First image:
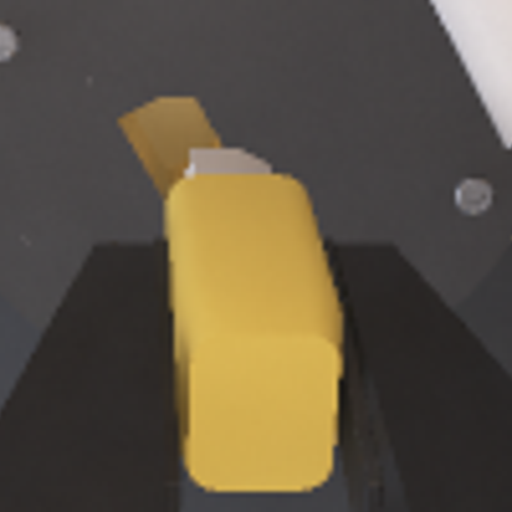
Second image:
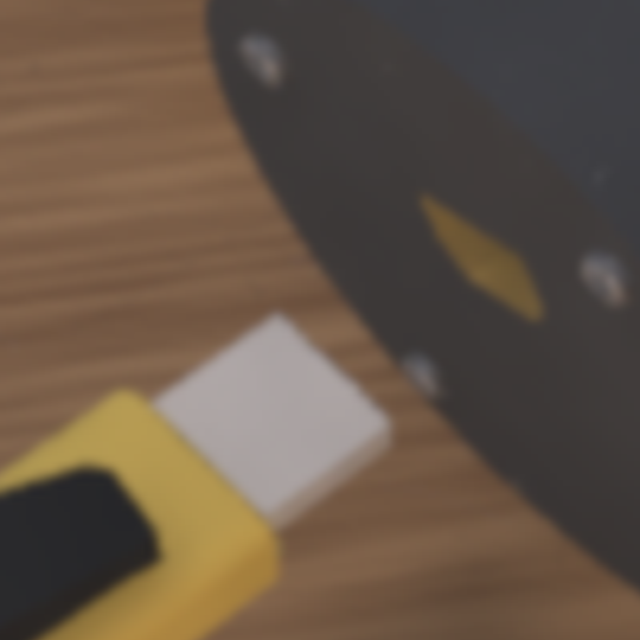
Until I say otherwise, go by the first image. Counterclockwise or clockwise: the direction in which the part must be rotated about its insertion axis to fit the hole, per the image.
counterclockwise
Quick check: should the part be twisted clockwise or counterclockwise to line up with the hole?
counterclockwise
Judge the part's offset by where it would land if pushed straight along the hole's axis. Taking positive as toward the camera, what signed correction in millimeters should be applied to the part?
+1 mm
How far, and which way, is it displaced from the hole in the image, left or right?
5 mm right
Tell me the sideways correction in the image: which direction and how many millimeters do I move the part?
Left, 5 mm
